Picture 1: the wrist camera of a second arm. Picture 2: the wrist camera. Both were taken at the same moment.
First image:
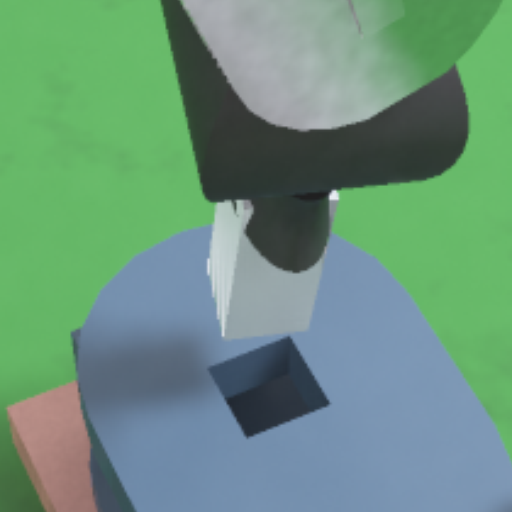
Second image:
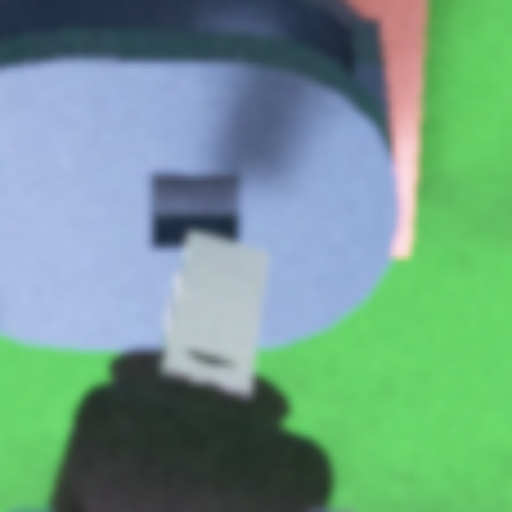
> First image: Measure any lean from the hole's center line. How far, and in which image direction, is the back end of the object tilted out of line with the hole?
5.5° to the right

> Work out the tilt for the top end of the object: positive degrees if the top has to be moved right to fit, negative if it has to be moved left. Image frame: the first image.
-5.5°

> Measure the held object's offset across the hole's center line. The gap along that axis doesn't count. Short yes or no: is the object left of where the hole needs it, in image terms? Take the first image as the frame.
Yes

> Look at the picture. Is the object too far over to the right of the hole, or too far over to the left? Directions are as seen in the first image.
left

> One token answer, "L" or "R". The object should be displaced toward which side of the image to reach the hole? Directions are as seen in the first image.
R

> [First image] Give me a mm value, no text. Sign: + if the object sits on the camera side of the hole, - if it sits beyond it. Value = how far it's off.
-2.2

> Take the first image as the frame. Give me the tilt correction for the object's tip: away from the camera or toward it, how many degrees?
Toward the camera, 3.1°

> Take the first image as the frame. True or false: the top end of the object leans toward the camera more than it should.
True

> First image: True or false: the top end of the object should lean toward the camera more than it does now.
False

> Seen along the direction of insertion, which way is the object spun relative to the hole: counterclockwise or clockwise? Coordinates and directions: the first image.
It's spun clockwise.

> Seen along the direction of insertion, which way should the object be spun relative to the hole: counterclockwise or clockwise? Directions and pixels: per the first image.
It should be spun counterclockwise.

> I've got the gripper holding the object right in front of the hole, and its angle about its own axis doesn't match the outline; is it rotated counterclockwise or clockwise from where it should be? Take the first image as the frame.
It's rotated 14.4° clockwise from where it should be.
